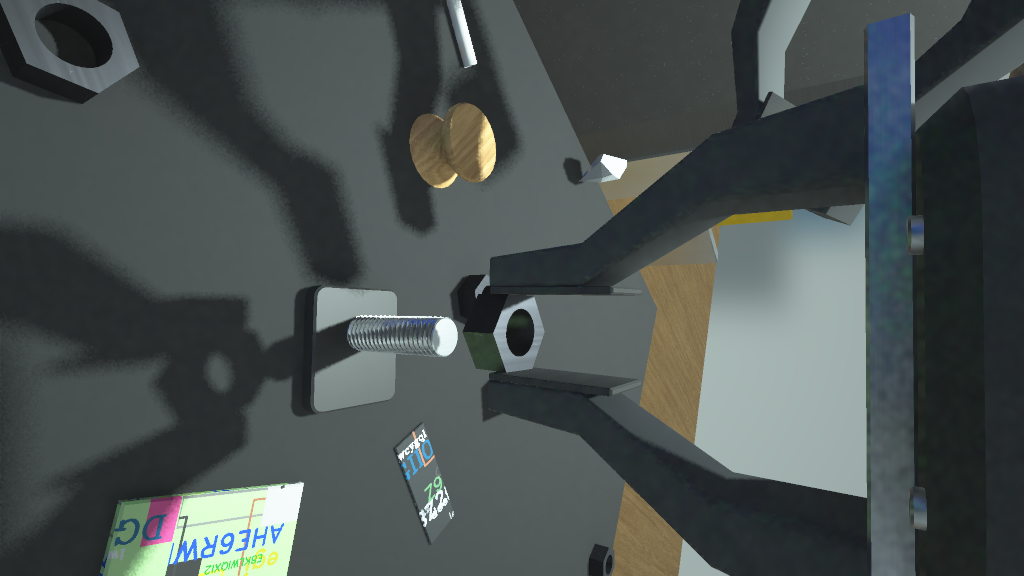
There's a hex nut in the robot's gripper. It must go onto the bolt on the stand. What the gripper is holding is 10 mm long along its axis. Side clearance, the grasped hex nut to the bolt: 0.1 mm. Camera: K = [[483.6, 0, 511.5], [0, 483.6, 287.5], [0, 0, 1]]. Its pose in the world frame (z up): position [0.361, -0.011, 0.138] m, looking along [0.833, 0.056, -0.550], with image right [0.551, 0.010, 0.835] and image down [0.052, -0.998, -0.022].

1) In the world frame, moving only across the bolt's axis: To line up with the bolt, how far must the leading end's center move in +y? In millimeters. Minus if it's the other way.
-2.3
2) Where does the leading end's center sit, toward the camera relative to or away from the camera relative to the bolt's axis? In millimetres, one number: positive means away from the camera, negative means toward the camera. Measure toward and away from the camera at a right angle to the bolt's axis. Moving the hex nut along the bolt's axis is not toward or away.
-2.7
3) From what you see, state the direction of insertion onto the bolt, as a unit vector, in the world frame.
[0.00, 0.00, -1.00]
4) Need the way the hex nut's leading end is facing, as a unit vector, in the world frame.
[0.06, 0.02, -1.00]
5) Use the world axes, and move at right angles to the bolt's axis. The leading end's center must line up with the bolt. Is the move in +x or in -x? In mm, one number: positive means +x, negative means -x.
2.6
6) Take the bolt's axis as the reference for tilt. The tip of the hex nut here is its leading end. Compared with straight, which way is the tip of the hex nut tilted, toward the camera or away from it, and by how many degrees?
Away from the camera, 4°
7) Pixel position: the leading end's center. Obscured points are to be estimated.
[489, 330]
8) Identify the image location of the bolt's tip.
[445, 336]
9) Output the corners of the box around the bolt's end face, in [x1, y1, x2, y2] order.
[432, 317, 458, 356]
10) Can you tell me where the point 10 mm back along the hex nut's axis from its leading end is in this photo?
[520, 332]
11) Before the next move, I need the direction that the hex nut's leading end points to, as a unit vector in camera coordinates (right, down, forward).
[-0.80, 0.01, 0.60]
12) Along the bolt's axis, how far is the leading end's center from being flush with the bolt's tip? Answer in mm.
17.8 mm
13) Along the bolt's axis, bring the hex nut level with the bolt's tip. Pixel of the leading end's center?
[439, 329]
